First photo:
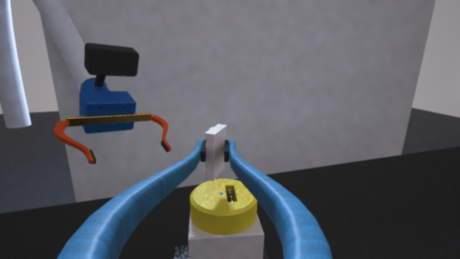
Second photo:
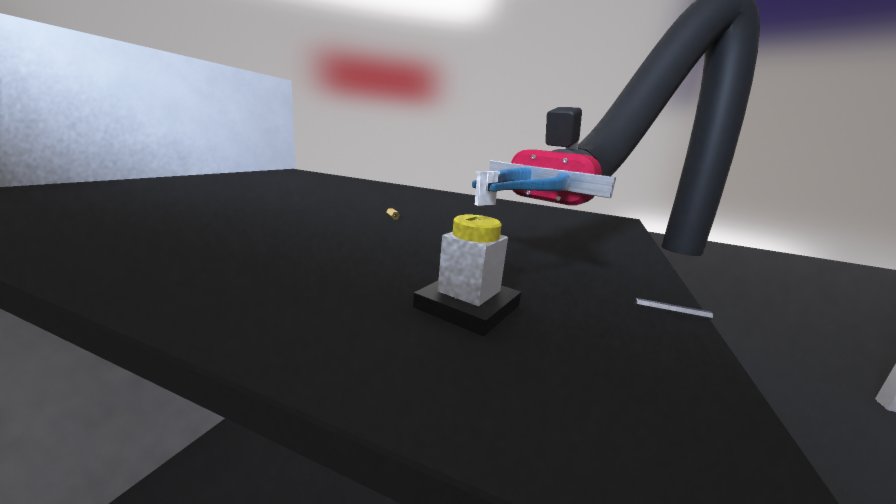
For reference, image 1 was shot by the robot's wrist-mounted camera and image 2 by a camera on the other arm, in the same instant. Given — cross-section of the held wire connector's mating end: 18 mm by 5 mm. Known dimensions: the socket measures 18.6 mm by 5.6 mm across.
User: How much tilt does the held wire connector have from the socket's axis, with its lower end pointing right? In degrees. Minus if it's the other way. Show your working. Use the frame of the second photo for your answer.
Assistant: Lower end at (485, 204)
20 mm back along its center line: (487, 179)
If it were straight, that would be at (488, 179)
The difference has a component of 0.8 px left
At about 1.27 px/mm, that's 0.8 / 1.27 = 0.6 mm
Its tail end leans asin(0.6 / 20) = 2° that way, so its lower end points right
Final answer: 2
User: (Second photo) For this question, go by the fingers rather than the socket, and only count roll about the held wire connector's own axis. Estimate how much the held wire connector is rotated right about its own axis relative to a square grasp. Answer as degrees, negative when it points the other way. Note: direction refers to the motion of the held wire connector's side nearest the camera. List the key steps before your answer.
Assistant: Across its lower end, its midline runs from (476, 205) to (493, 204)
Square in the fingers, that would run from (478, 205) to (491, 203)
So it's rolled about 18° left
Final answer: -18
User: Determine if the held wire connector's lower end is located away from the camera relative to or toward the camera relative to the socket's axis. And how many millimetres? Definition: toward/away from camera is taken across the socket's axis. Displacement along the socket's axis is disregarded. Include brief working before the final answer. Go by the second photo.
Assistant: The second photo: lower end at (485, 204), socket at (473, 218)
The first photo: lower end at (215, 173), socket at (230, 193)
Let g be the gap along the axis, d the offset away from the second photo's camera, and s the offset to the right in the second photo
s ≈ 8.1 mm
In the second photo it looks 11.9 mm out along the axis: 0.98 g + 0.22 d = 11.9
In the first photo it looks 10.8 mm out along the axis: 0.86 g - 0.42 d - 0.28 s = 10.8
Solving: g = 13.1 mm, d = -4.3 mm
Final answer: toward, 4.3 mm
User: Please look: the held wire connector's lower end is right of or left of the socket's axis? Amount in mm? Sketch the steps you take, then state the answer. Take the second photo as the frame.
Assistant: Lower end at (485, 204), socket at (473, 218)
Gap along the axis ≈ 13.1 mm
Pushed straight in, it lands at (483, 220)
Its miss has a component of 9.8 px right
Scale that way ≈ 1.22 px/mm
Offset = 9.8 / 1.22 = 8.0 mm
Final answer: right, 8.0 mm
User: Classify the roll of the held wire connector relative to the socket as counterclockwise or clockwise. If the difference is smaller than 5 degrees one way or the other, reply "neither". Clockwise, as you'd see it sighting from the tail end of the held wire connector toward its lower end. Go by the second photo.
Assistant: clockwise
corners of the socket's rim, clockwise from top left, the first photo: (224, 185), (233, 185), (237, 201), (227, 202)
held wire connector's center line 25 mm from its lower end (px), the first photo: (216, 131)
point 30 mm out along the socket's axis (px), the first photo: (231, 145)
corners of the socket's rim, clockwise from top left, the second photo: (464, 219), (476, 216), (481, 217), (470, 220)
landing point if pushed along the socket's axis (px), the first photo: (215, 193)
